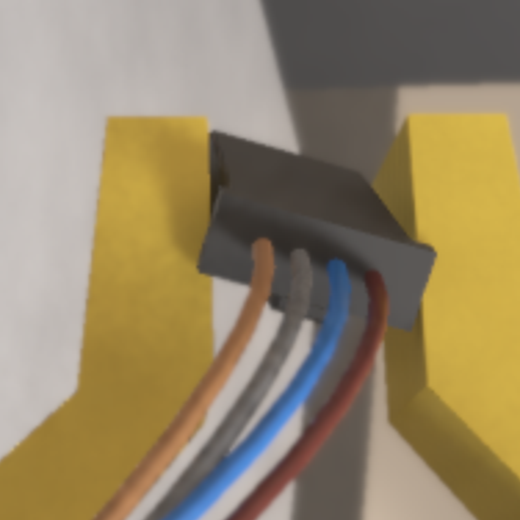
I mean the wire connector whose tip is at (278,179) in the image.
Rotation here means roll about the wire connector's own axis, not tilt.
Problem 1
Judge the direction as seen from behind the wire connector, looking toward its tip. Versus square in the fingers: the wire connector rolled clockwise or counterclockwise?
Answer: Clockwise
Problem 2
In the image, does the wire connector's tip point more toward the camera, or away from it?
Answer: Away
